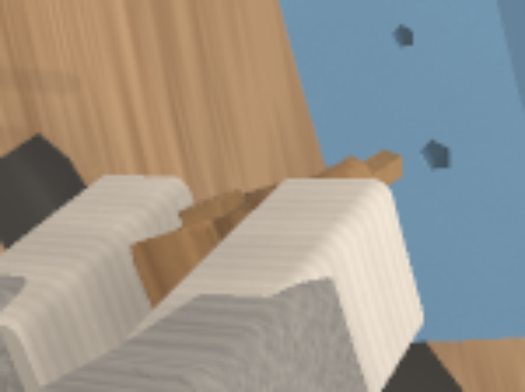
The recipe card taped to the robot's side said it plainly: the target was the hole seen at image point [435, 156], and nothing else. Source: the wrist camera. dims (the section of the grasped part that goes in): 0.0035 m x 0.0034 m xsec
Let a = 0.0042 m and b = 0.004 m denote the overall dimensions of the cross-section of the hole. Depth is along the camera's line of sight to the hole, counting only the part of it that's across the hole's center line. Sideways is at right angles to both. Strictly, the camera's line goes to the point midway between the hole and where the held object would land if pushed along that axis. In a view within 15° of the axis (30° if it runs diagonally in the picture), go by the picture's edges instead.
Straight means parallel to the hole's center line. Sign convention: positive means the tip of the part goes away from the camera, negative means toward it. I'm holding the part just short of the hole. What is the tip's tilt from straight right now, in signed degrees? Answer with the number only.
9.6
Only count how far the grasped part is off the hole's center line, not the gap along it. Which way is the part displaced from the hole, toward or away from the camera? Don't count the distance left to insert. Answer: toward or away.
toward
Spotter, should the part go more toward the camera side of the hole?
No
